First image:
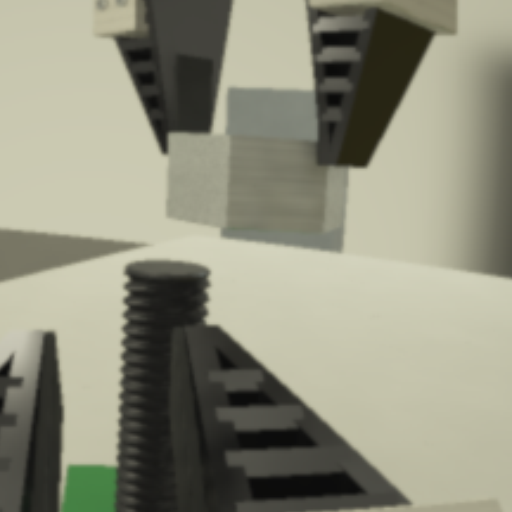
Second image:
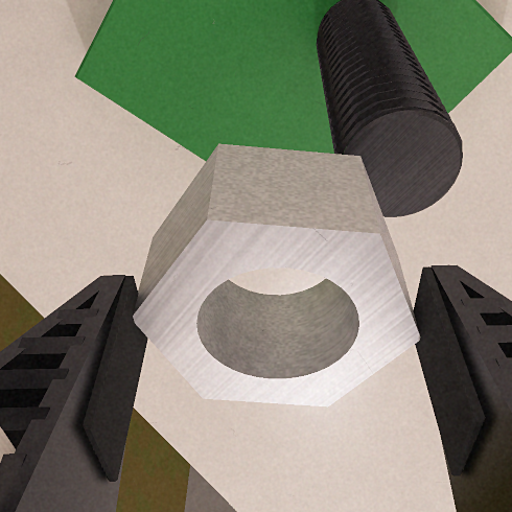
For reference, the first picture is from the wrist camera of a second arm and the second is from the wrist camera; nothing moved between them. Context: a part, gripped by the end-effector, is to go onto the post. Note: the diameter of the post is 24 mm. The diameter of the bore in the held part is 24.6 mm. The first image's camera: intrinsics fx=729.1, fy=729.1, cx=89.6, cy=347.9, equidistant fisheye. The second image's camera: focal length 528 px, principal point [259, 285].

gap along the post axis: 14.6 mm
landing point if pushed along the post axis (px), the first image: [252, 280]
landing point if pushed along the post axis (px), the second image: [276, 200]
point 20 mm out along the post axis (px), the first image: [170, 191]
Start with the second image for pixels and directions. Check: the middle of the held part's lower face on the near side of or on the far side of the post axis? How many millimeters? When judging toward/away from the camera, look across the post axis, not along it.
far side, 1.6 mm
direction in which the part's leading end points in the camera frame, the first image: [-0.02, 0.96, 0.28]
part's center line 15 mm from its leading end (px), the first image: [259, 160]
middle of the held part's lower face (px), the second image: [276, 245]
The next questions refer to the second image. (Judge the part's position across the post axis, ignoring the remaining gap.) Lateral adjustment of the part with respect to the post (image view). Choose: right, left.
Right
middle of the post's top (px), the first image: [167, 266]
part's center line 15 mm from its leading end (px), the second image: [277, 304]
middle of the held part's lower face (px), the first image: [256, 221]
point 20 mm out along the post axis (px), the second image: [422, 232]
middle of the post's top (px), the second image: [401, 169]
